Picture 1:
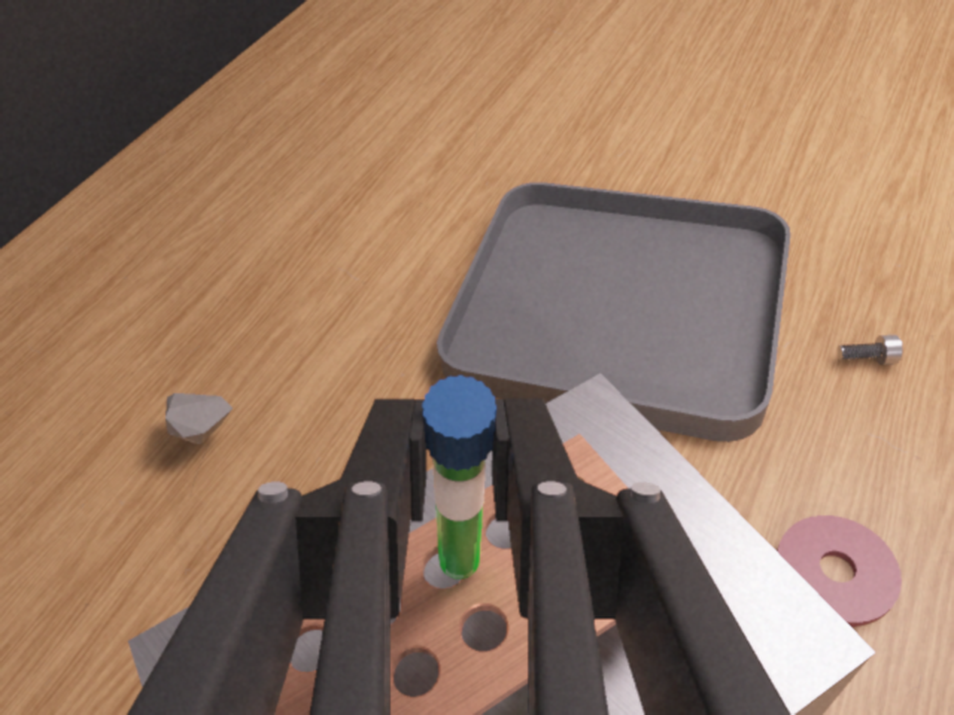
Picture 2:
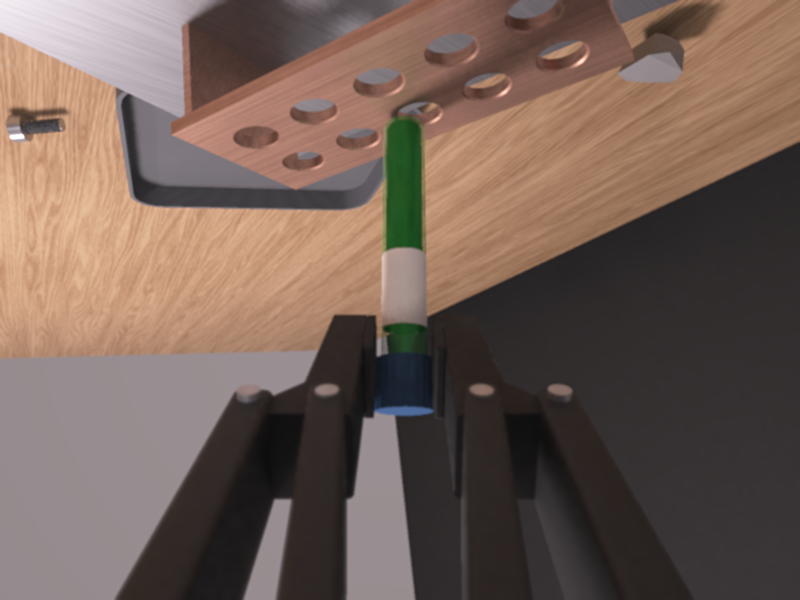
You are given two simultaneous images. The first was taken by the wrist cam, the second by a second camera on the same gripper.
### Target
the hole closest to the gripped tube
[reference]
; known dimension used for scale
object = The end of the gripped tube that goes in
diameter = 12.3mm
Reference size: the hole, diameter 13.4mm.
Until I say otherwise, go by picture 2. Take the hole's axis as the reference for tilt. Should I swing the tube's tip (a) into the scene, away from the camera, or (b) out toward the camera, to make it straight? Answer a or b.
b
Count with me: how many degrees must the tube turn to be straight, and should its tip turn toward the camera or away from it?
5 degrees, toward the camera.
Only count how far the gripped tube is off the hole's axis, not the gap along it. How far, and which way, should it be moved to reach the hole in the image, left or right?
5.0 mm right
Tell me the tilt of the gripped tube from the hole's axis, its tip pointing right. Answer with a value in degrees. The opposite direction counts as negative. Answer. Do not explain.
6
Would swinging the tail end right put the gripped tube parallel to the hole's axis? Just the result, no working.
Yes
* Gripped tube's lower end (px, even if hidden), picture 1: [459, 560]
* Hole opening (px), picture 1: [444, 566]
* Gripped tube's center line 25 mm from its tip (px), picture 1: [459, 526]
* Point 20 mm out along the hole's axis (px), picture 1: [434, 534]
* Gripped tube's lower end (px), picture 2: [404, 126]
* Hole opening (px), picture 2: [419, 115]
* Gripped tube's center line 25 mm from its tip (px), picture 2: [404, 200]
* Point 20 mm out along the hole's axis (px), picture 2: [427, 175]
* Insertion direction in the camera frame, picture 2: [-0.11, -0.96, 0.24]
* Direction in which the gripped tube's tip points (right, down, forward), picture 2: [0.00, -0.95, 0.32]
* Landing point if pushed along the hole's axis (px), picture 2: [403, 116]
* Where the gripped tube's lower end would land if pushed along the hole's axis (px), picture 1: [460, 565]
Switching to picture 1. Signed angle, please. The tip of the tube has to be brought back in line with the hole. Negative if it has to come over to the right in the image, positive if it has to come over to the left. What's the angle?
-5°
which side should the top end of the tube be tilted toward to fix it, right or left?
left
